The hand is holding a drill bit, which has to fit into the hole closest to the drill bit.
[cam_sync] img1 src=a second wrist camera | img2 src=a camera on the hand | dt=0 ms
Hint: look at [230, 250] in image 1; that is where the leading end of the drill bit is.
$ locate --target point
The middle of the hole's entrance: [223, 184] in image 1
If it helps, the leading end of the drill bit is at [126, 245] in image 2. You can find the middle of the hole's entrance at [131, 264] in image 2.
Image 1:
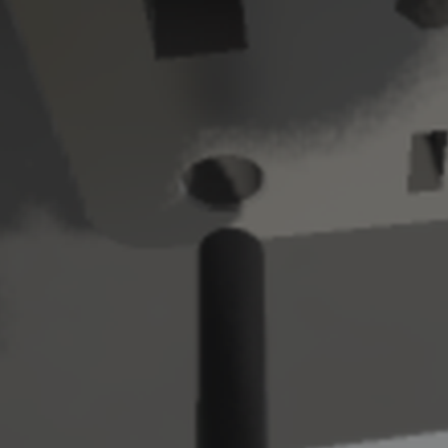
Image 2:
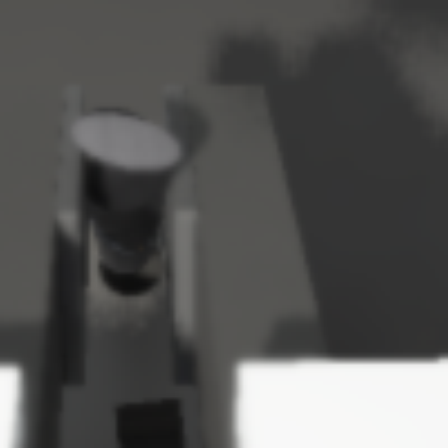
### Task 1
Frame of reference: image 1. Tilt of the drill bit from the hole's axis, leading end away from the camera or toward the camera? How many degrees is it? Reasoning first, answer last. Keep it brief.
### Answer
If it were straight, the drill bit would be seen about 58° from end-on
It's seen about 42° from end-on
Its tail end leans 58 - 42 = 16° toward the camera, so its leading end points away from the camera
Answer: 16 deg away
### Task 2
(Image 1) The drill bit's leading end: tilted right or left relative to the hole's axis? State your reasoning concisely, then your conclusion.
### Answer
Leading end at [230, 250]
30 mm back along its center line: [232, 403]
If it were straight, that would be at [240, 434]
The difference has a component of 6.7 px left
At about 6.71 px/mm, that's 6.7 / 6.71 = 1.0 mm
Its tail end leans asin(1.0 / 30) = 2° that way, so its leading end points right
Answer: Right
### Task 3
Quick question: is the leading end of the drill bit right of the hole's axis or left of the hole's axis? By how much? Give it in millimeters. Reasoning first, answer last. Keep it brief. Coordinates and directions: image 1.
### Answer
Leading end at [230, 250], hole at [223, 184]
Gap along the axis ≈ 11.3 mm
Pushed straight in, it lands at [226, 183]
Its miss has a component of 3.2 px right
Scale that way ≈ 6.37 px/mm
Offset = 3.2 / 6.37 = 0.5 mm
Answer: 0.5 mm right
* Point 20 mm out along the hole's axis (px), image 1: [230, 304]
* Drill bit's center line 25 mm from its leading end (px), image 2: [126, 233]
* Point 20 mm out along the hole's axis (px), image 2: [126, 226]
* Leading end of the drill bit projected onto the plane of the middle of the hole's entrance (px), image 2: [128, 266]
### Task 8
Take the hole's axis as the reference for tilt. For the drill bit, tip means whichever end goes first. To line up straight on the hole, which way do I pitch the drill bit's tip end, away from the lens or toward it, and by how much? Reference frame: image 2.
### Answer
Toward the lens, 16°
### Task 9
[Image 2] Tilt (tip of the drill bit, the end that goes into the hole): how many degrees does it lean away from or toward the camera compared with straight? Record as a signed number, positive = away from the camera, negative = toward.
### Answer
16°
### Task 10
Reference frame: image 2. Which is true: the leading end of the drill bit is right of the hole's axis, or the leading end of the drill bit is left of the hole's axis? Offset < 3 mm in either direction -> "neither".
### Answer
neither
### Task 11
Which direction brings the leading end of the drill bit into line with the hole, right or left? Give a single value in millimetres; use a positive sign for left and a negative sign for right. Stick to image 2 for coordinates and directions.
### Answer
-0.5
